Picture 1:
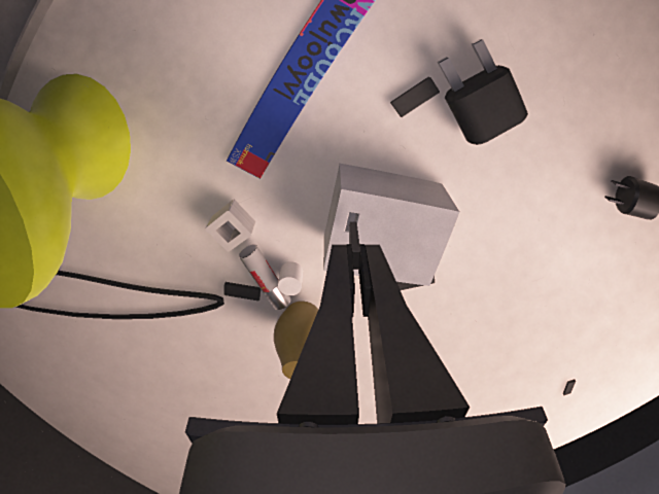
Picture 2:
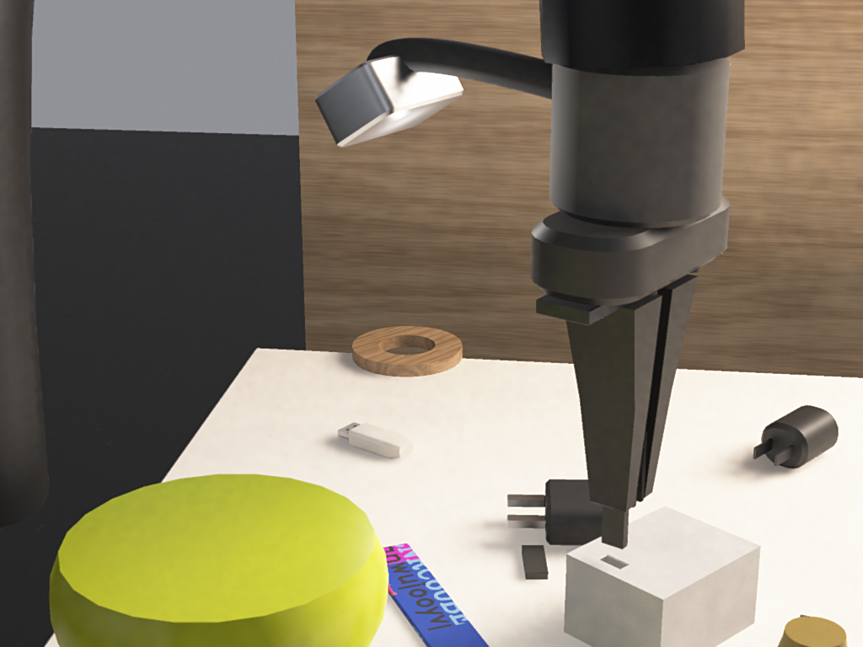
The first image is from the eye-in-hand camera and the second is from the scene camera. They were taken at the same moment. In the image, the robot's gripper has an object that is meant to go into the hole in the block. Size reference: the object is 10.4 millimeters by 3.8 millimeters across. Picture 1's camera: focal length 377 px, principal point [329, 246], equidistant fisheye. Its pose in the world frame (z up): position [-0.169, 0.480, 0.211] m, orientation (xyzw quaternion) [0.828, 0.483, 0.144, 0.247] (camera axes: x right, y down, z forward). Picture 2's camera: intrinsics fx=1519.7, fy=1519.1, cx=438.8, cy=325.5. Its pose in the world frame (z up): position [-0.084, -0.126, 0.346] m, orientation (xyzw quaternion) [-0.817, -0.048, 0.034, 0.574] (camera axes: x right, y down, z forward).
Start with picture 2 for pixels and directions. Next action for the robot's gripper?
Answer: Turn the object 11 deg clockwise, as seen from its rear end. Then slide it straight in.
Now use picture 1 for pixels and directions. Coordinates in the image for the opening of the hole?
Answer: [351, 222]
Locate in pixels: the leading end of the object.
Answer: [352, 230]
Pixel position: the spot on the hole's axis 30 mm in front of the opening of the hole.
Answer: [355, 254]
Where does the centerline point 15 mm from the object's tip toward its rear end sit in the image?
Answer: [354, 246]
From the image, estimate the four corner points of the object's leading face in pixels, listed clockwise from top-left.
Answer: [350, 222], [355, 222], [355, 237], [349, 237]
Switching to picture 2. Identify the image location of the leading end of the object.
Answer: [614, 545]
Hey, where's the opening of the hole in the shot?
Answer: [613, 561]
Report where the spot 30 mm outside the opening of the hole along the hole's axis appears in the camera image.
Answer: [616, 496]
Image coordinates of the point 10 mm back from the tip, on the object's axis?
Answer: [615, 523]
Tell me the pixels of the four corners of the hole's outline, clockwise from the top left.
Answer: [598, 558], [606, 554], [627, 564], [620, 568]
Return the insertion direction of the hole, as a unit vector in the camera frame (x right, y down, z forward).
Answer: [0.00, 0.94, 0.34]
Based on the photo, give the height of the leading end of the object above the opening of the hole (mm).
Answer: 7.6 mm
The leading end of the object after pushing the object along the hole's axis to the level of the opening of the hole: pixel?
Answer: [613, 561]
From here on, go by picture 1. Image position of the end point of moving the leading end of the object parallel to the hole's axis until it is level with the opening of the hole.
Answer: [352, 222]
